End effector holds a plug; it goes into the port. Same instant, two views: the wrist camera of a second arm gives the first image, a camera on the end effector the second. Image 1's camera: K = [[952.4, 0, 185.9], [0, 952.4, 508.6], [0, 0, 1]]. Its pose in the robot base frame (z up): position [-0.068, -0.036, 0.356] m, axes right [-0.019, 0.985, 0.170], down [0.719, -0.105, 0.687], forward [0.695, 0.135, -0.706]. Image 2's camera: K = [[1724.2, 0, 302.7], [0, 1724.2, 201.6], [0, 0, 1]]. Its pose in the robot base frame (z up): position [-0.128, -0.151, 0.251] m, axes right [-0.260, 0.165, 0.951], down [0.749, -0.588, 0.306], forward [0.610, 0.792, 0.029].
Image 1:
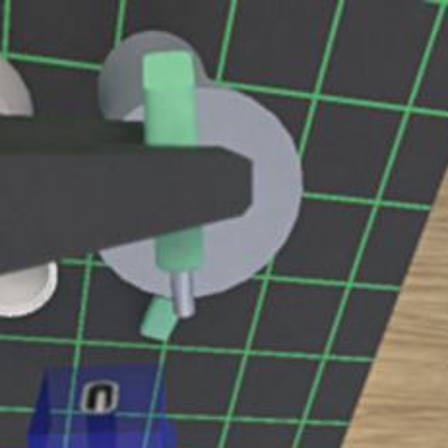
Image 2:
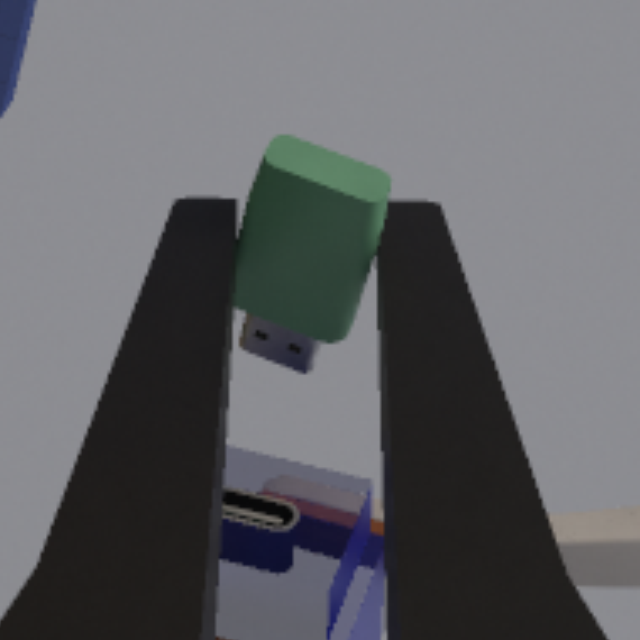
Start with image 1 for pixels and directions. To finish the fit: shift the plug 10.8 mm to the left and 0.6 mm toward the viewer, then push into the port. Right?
Not yet. Tilt the plug's tail end 3° to the right and 12° away from the viewer, pivoting on its tip. Then make that move, and slide it straight in.
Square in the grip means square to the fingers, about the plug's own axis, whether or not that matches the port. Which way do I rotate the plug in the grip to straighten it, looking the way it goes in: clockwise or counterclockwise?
counterclockwise
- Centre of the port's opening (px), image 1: (99, 396)
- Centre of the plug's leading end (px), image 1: (183, 300)
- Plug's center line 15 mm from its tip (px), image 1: (175, 179)
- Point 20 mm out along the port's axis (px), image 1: (87, 235)
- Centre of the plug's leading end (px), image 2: (276, 355)
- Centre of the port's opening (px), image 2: (251, 508)
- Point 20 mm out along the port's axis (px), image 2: (249, 363)
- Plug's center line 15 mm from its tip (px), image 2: (304, 253)
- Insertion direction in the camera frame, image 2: [-0.01, 0.80, 0.60]
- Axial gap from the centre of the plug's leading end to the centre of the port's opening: 11.7 mm
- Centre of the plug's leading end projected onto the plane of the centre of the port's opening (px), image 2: (275, 436)
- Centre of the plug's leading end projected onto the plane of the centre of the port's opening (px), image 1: (185, 391)
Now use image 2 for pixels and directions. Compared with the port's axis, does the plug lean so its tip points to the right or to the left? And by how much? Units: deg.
11° left
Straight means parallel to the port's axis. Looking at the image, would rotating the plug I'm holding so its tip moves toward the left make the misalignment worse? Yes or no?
Yes
